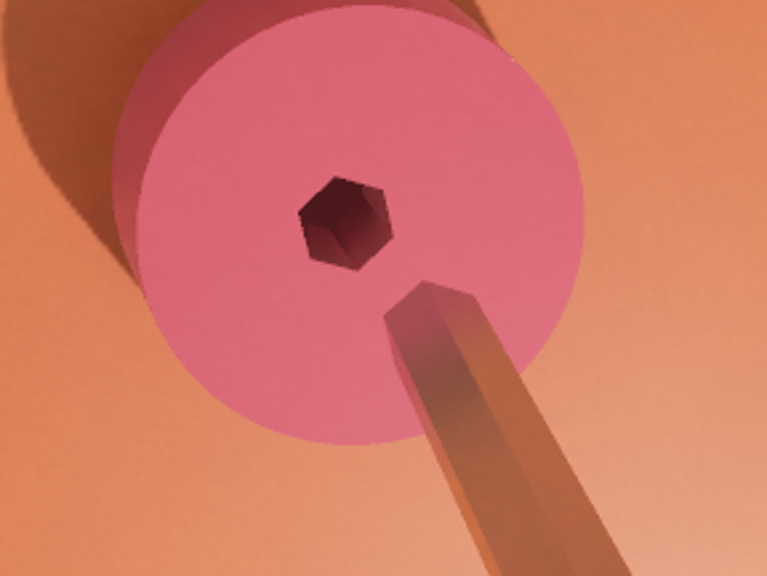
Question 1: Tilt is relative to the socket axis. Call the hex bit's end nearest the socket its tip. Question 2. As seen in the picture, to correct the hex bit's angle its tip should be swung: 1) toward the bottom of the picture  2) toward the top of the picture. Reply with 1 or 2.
2
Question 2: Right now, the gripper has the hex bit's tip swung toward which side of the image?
Right
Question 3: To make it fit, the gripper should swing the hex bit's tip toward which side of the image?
Left
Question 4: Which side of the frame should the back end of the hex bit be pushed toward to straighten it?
Right
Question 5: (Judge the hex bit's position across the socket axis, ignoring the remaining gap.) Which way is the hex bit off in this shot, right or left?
It's off to the right.
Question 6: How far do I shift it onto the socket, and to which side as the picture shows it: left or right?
0.8 mm to the left
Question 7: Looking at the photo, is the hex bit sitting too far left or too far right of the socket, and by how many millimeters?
Too far right, 0.8 mm
